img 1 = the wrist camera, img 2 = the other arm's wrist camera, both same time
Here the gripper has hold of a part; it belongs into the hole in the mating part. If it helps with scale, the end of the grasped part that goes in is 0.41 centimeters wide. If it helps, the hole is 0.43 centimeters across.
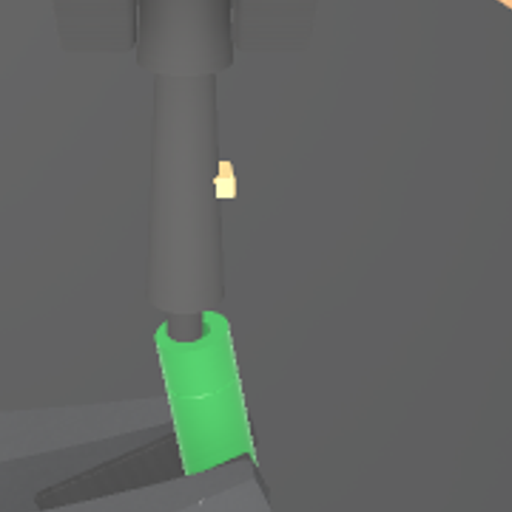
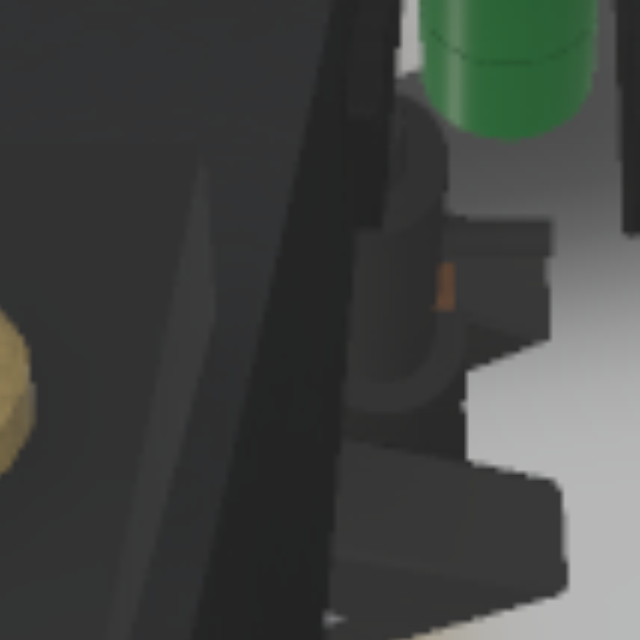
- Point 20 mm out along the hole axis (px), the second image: (501, 285)
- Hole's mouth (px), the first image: (191, 330)
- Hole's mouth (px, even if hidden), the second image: (507, 68)
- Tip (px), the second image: (363, 122)
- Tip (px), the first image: (185, 333)
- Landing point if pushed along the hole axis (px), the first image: (191, 365)
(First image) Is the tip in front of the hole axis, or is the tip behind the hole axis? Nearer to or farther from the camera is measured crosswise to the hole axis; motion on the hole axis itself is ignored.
In front
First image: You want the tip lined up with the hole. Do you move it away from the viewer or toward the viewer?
Away
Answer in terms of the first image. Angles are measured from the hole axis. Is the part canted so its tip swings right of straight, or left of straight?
Left
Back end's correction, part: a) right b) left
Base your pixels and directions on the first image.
b
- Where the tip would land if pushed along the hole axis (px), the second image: (361, 73)
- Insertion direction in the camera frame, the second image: [0.02, -0.66, -0.75]
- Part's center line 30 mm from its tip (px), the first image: (185, 72)
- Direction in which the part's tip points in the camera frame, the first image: [0.00, 0.96, 0.27]
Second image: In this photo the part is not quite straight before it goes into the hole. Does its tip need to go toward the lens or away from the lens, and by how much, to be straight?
Away from the lens, 11°
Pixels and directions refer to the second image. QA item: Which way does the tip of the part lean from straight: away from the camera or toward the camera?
The tip leans 11° toward the camera.
